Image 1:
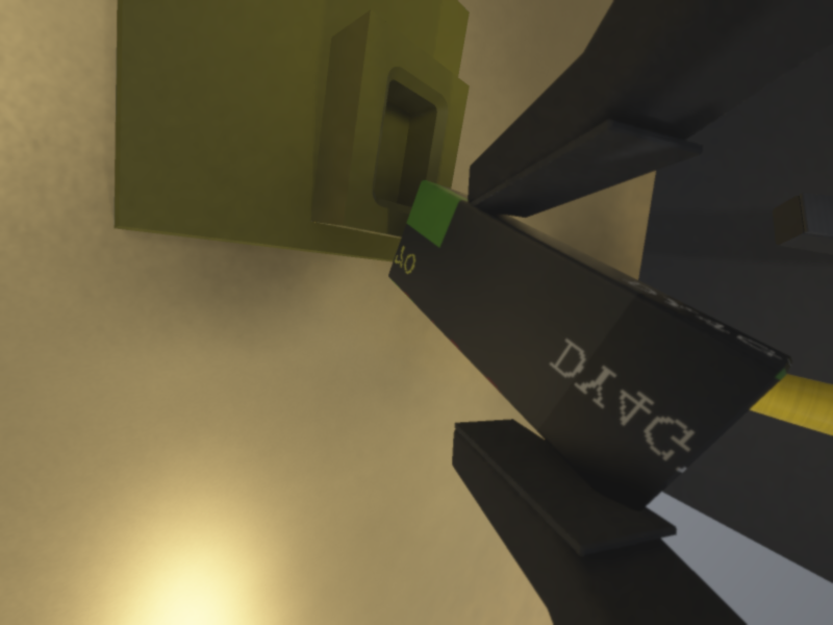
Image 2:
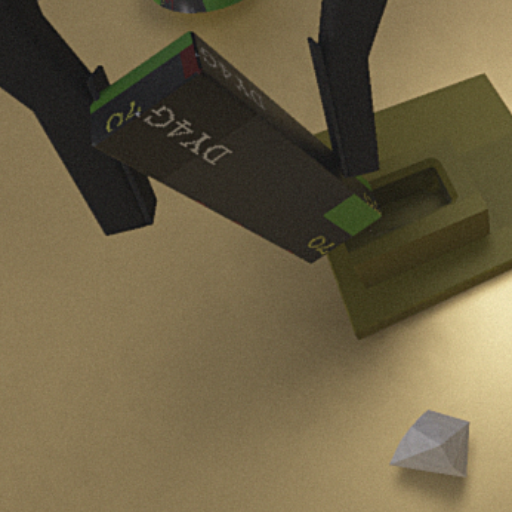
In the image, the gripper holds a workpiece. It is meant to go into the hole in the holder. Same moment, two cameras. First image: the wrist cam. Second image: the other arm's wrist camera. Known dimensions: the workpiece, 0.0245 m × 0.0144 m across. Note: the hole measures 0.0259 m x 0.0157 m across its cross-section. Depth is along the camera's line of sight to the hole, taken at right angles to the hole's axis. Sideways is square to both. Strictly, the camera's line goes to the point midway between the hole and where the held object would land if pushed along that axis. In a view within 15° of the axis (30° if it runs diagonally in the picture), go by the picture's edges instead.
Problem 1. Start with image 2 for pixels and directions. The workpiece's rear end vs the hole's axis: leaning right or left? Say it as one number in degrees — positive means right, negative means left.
-19
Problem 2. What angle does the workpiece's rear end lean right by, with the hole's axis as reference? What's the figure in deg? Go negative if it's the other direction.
-19
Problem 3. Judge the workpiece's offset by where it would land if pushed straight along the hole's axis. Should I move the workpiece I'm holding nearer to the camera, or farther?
I should move it farther.
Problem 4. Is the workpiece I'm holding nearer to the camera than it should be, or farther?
It's nearer than it should be.
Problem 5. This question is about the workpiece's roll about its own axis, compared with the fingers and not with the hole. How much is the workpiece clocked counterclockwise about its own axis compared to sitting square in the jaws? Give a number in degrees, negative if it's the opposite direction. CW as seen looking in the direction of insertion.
+1
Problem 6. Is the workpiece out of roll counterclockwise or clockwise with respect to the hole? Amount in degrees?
counterclockwise, 1°
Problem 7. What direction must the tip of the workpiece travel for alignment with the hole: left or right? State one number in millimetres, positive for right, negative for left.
+19.6
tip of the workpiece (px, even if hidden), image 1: (426, 235)
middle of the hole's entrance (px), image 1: (412, 149)
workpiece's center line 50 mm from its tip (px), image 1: (612, 372)
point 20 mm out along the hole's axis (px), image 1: (479, 139)
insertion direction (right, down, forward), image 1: [-0.67, -0.23, 0.70]
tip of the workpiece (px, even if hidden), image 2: (340, 222)
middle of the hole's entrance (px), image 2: (403, 195)
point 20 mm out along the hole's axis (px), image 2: (391, 155)
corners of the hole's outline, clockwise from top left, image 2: (354, 192), (433, 161), (452, 198), (371, 232)
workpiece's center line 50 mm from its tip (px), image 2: (196, 122)
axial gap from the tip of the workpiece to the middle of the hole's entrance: 5.5 mm
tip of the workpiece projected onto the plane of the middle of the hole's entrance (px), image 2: (345, 231)
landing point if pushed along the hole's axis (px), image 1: (411, 233)
